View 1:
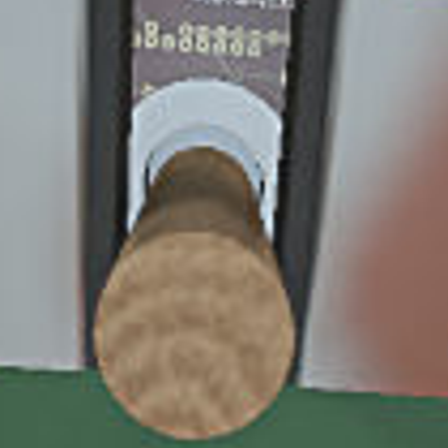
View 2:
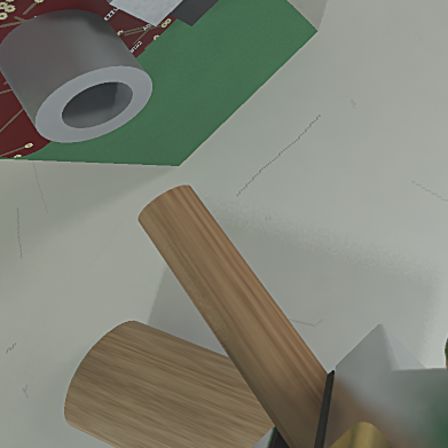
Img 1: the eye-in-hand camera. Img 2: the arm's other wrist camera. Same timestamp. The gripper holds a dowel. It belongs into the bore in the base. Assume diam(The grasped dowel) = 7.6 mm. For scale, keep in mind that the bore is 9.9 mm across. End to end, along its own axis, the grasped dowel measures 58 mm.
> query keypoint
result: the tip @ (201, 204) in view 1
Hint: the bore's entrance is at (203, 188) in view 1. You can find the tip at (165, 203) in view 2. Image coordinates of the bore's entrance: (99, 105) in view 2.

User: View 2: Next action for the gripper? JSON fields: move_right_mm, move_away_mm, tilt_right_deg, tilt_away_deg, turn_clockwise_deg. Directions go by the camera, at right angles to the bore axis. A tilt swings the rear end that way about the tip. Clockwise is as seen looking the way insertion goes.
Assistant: {"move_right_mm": 0.1, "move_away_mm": 0.2, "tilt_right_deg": 0, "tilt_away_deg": 0, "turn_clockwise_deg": 0}
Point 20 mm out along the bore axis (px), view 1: (201, 208)
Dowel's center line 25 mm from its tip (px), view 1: (199, 243)
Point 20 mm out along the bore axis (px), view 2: (168, 206)
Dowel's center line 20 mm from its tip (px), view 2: (250, 324)
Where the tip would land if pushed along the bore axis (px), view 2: (97, 105)
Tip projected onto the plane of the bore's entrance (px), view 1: (203, 185)
